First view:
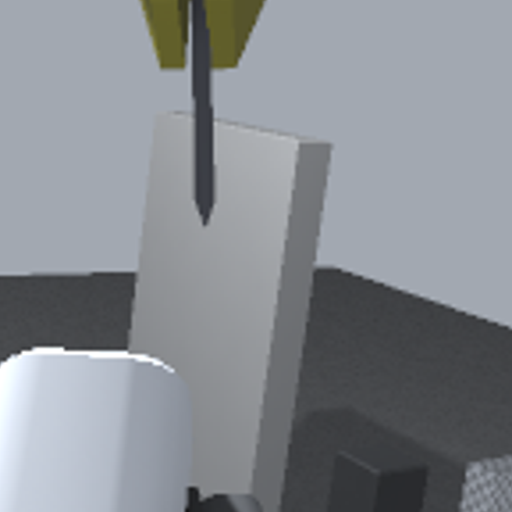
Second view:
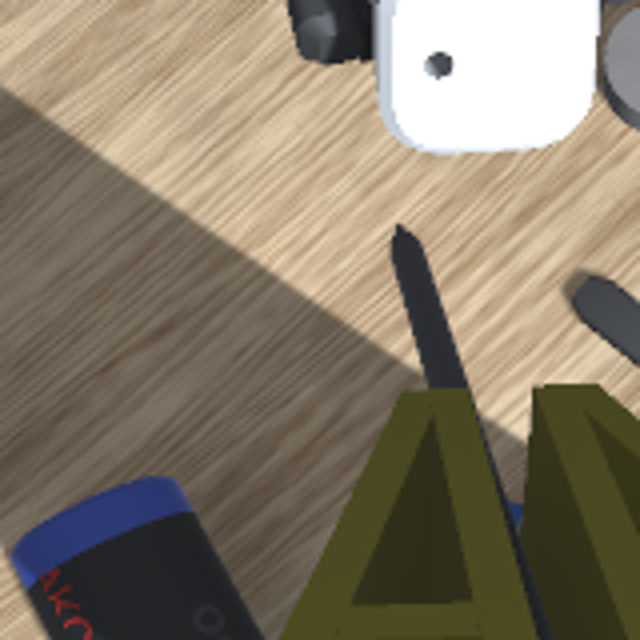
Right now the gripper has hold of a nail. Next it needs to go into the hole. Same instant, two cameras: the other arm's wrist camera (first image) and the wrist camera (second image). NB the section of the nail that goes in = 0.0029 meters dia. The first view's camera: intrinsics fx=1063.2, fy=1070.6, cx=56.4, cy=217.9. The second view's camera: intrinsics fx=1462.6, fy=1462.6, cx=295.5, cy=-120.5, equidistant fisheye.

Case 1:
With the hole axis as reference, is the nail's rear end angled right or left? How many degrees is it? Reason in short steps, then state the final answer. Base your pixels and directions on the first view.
Leading end at (205, 225)
30 mm back along its center line: (201, 64)
If it were straight, that would be at (215, 80)
The difference has a component of 15.7 px left
At about 6.47 px/mm, that's 15.7 / 6.47 = 2.4 mm
Its rear end leans asin(2.4 / 30) = 5° that way, so its leading end points right
Final answer: 5 degrees left
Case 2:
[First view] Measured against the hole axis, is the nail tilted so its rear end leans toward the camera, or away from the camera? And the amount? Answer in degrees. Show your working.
Leading end at (205, 225)
30 mm back along its center line: (201, 64)
If it were straight, that would be at (215, 80)
The difference has a component of 16.8 px toward the camera
At about 4.93 px/mm, that's 16.8 / 4.93 = 3.4 mm
Its rear end leans asin(3.4 / 30) = 7° that way, so its leading end points away from the camera
Final answer: 7 degrees toward
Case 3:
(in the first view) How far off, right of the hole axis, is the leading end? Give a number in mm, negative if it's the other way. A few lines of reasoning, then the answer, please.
Leading end at (205, 225), hole at (140, 404)
Gap along the axis ≈ 29.1 mm
Pushed straight in, it lands at (192, 408)
Its miss has a component of 52.1 px right
Scale that way ≈ 8.29 px/mm
Offset = 52.1 / 8.29 = 6.3 mm
Final answer: 6.3
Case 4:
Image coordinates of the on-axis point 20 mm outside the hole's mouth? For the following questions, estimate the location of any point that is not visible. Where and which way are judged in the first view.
(154, 274)
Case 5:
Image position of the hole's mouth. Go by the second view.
(438, 65)
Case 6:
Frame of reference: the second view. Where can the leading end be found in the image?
(398, 226)
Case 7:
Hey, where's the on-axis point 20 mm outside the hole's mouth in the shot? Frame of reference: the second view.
(459, 166)
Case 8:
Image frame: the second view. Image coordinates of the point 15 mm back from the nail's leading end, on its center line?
(425, 312)
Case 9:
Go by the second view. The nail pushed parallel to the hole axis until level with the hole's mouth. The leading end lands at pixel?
(378, 69)
